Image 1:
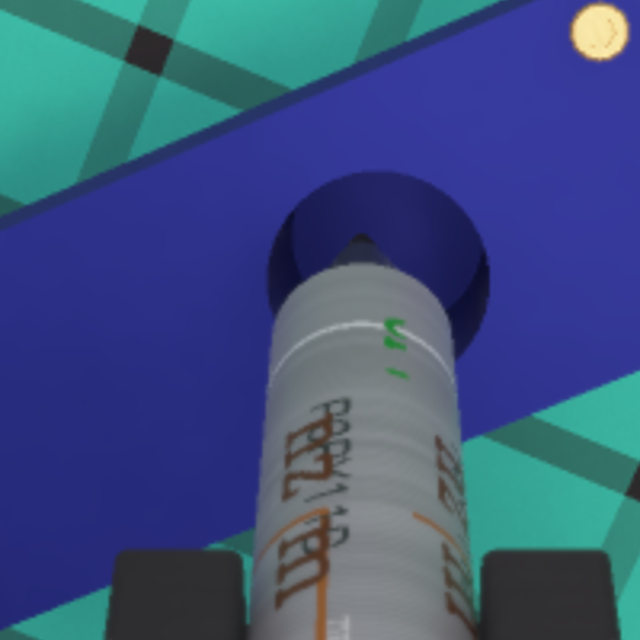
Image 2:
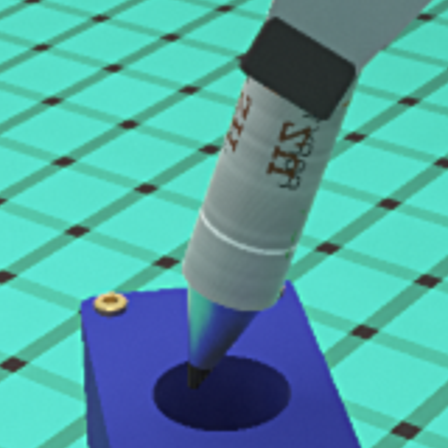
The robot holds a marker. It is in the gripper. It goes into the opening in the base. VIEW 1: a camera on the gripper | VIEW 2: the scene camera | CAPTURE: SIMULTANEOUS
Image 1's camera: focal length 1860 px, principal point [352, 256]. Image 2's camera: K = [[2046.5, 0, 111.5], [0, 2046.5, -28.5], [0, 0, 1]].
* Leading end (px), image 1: [361, 240]
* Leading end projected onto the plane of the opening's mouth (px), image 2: [192, 394]
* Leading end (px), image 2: [192, 386]

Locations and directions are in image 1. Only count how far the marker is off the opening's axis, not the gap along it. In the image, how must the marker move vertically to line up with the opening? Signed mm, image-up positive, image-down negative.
-5 mm

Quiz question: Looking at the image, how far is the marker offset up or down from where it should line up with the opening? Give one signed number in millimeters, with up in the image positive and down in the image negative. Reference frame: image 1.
+5 mm
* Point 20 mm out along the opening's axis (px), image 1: [371, 316]
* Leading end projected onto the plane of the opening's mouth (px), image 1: [362, 238]
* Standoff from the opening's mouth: 2 mm
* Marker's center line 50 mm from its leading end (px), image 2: [281, 136]
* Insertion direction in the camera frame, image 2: [0.04, 0.93, 0.36]
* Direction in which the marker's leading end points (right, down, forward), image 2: [-0.27, 0.88, 0.39]

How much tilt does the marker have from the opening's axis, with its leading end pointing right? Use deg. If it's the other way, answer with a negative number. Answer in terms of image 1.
-2.3

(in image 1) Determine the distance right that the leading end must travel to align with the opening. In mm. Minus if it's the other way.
+2

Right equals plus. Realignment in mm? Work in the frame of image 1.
2 mm
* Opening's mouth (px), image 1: [378, 281]

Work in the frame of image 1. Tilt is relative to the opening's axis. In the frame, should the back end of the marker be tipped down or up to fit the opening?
up
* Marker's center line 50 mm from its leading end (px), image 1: [362, 515]
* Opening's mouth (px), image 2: [221, 392]
